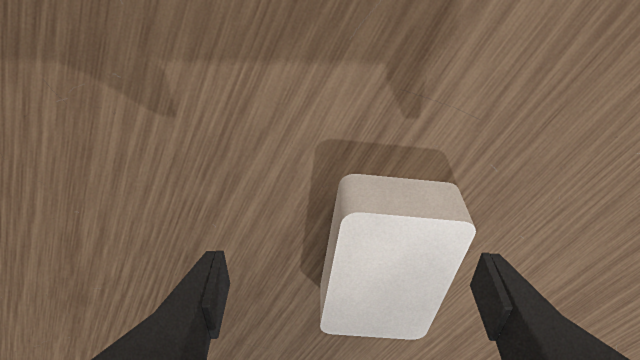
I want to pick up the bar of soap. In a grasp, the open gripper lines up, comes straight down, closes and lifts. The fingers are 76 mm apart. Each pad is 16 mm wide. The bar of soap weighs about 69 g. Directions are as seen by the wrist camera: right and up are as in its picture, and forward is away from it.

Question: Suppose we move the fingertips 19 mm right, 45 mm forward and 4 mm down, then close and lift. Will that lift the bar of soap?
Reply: Yes
